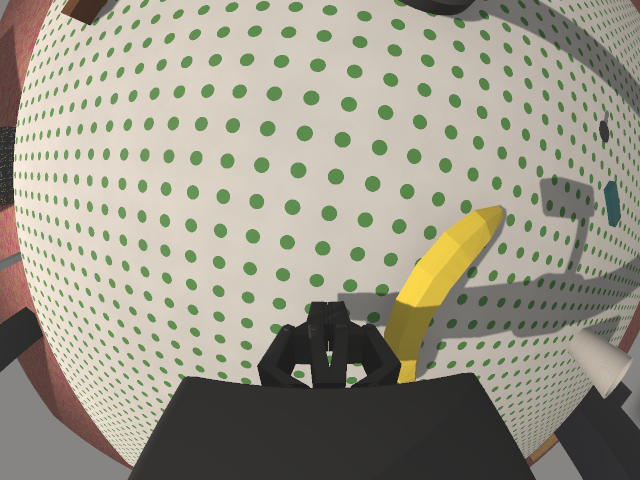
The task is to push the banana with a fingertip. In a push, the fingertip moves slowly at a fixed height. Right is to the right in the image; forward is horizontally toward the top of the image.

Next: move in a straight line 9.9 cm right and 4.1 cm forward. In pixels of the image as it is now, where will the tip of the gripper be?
(468, 258)

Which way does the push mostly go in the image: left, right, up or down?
right

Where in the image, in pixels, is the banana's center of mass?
(427, 306)

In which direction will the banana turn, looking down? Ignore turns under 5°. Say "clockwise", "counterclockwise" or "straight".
clockwise
